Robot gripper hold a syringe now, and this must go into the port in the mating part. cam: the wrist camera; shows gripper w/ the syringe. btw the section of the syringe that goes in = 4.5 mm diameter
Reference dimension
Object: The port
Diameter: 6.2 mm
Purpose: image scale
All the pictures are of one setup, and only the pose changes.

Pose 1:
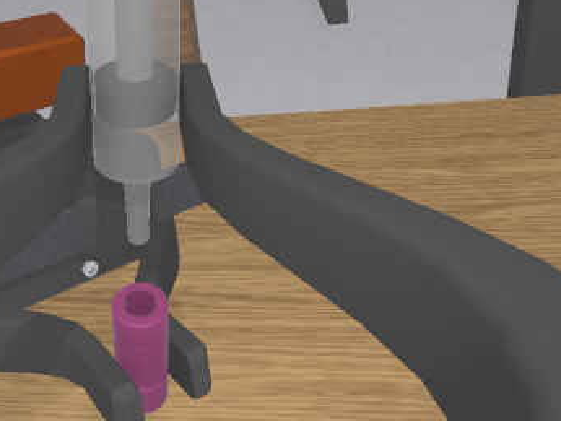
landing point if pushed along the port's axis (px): (139, 302)

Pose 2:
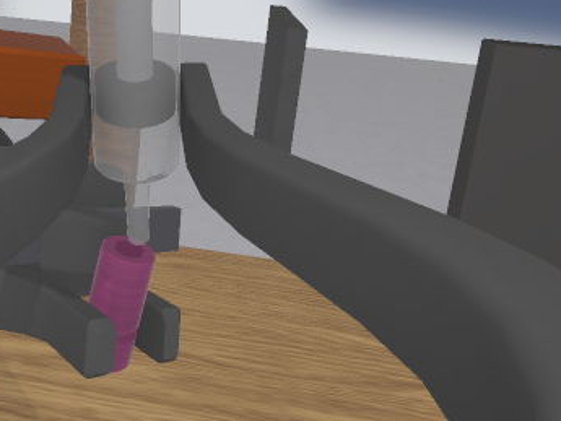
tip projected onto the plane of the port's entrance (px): (130, 271)

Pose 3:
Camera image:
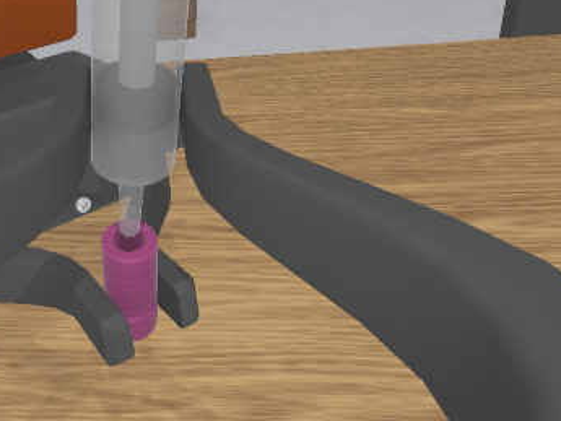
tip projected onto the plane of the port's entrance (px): (129, 247)

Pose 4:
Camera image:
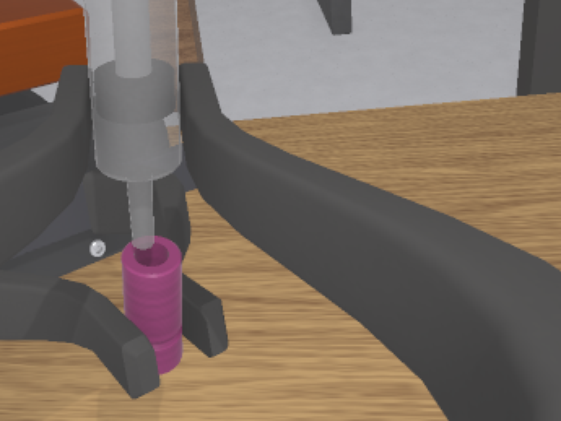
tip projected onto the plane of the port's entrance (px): (143, 255)

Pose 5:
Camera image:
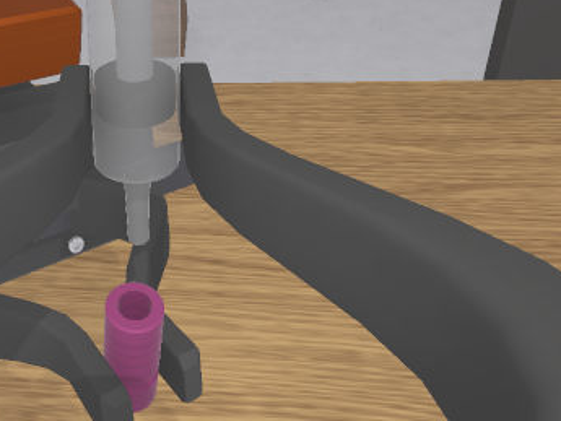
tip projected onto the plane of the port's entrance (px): (135, 284)

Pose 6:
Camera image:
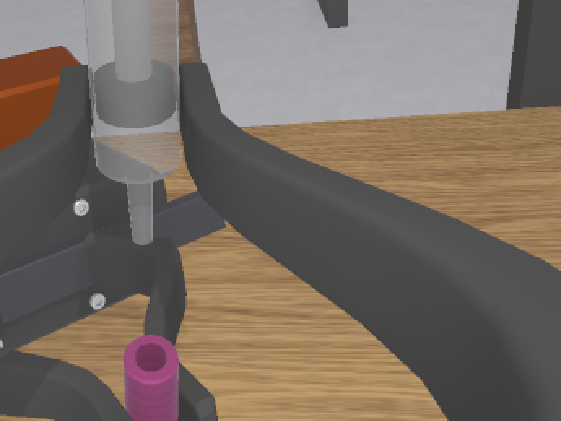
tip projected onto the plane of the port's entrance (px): (144, 351)

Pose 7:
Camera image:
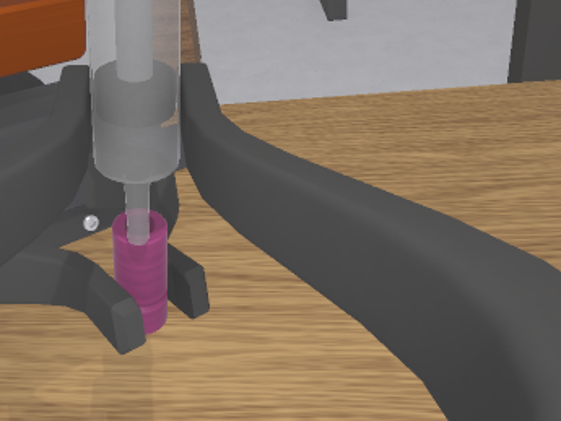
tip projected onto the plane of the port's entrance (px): (138, 252)

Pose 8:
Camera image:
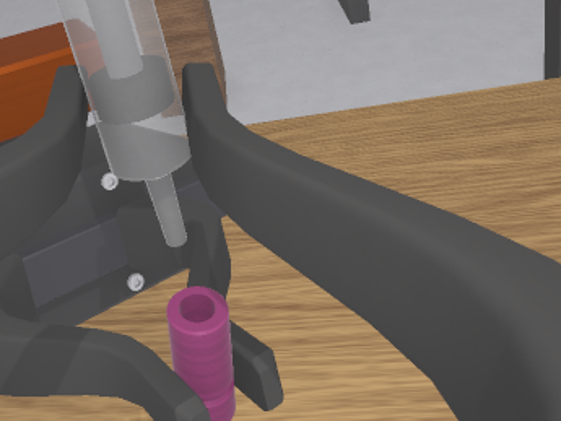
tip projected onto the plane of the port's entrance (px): (182, 289)
